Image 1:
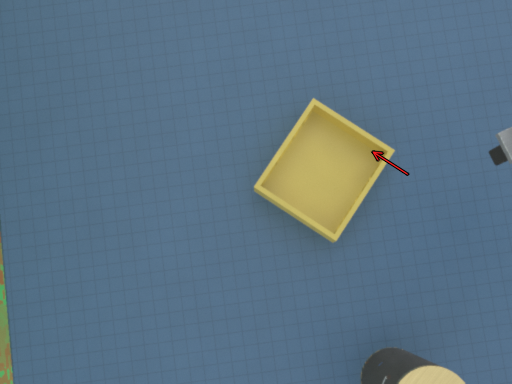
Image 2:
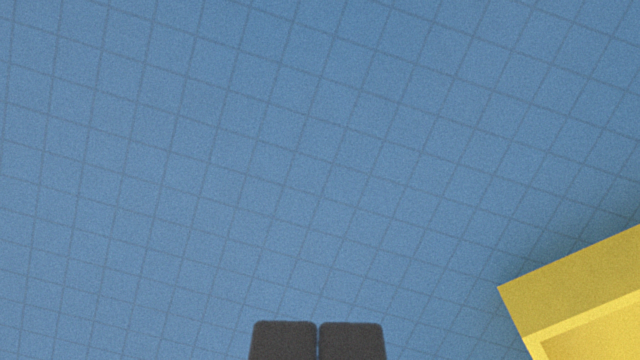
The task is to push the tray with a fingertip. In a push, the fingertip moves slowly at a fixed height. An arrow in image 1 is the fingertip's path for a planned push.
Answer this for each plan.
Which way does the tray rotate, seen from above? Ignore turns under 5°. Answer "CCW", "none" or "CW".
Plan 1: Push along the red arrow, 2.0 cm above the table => CCW
